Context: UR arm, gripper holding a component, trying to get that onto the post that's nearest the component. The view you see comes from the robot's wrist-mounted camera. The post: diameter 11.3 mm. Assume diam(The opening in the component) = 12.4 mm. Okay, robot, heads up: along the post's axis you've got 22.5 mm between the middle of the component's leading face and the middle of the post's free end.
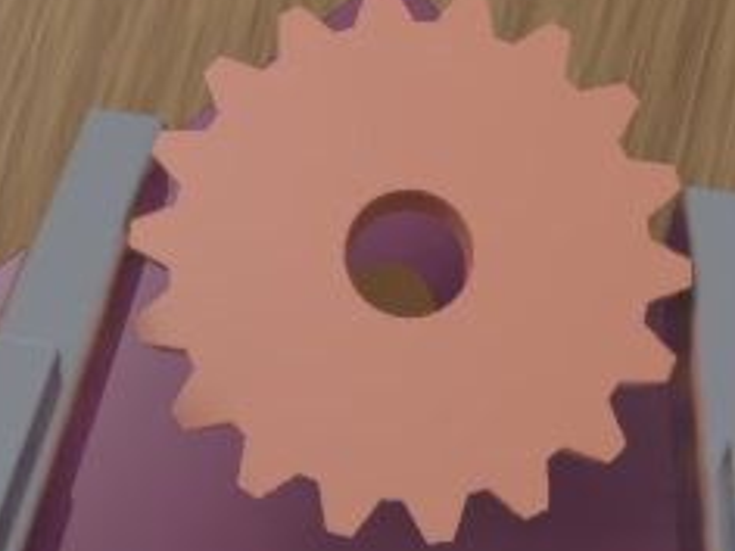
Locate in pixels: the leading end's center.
(406, 269)
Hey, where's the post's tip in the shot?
(386, 309)
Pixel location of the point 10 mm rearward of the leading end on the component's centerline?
(408, 257)
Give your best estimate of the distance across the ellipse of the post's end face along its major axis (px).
95 px
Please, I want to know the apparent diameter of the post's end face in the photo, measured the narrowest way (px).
94 px
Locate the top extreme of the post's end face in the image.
(386, 262)
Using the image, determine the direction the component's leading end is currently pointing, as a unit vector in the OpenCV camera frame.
[0.02, 0.20, 0.98]
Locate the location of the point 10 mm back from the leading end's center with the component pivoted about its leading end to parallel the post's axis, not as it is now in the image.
(408, 257)
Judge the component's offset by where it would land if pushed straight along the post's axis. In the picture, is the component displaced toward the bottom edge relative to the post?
No
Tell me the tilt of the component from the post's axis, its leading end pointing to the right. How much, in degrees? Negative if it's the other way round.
0
